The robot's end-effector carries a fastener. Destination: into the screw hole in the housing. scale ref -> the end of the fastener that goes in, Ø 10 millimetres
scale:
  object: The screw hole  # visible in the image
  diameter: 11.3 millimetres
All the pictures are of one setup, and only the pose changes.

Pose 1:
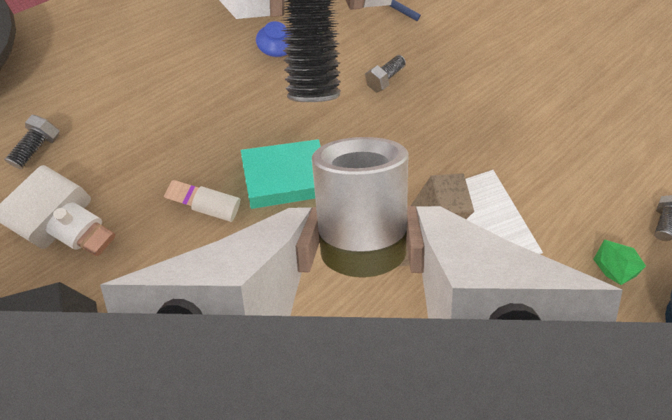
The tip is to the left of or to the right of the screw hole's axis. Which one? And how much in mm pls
Left, 8.0 mm

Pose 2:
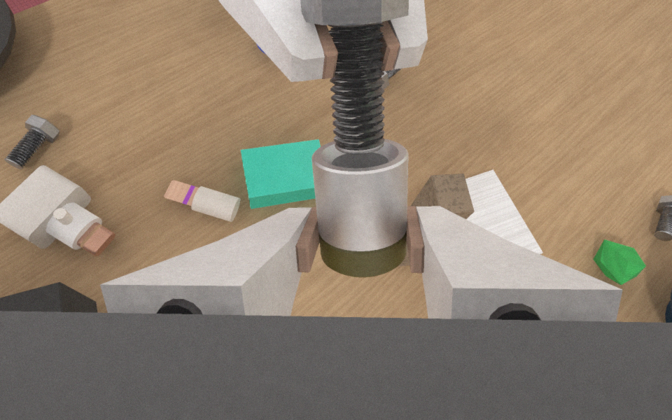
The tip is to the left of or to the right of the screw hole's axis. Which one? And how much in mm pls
0.0 mm

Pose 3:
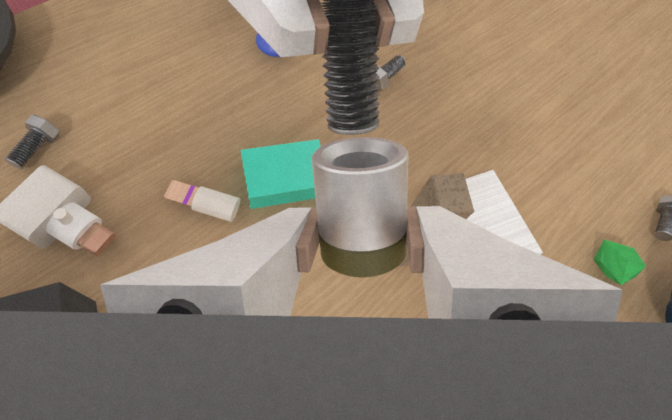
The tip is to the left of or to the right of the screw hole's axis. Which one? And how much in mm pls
Left, 1.0 mm

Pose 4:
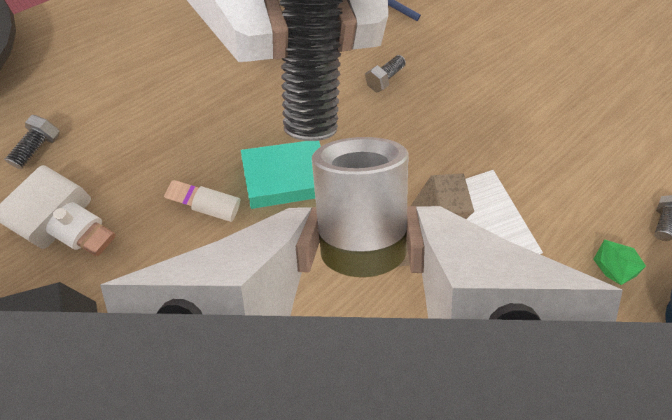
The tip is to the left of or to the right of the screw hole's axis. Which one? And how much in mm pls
Left, 9.0 mm

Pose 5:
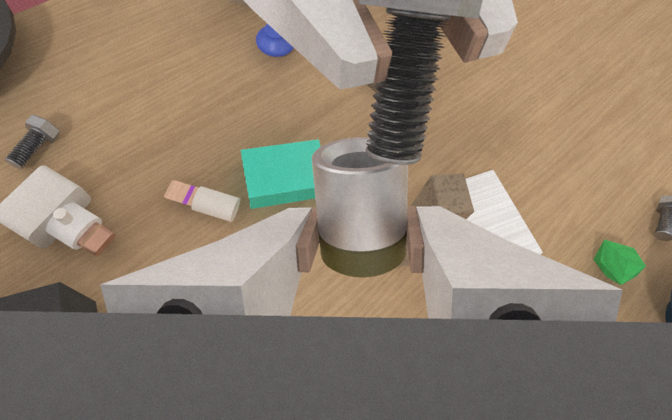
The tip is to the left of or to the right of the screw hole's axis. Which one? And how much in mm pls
Right, 6.1 mm

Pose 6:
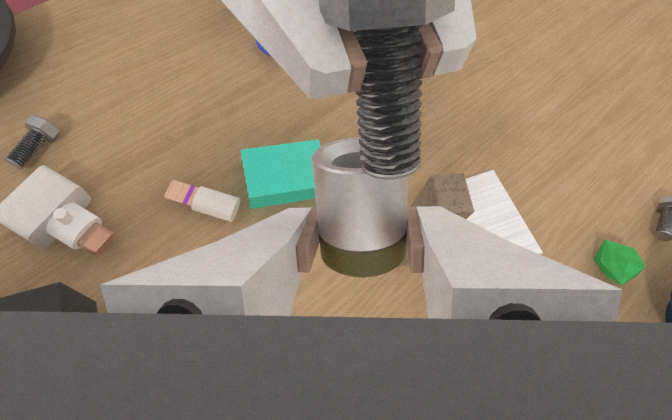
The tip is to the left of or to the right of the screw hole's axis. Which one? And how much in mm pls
Right, 5.5 mm
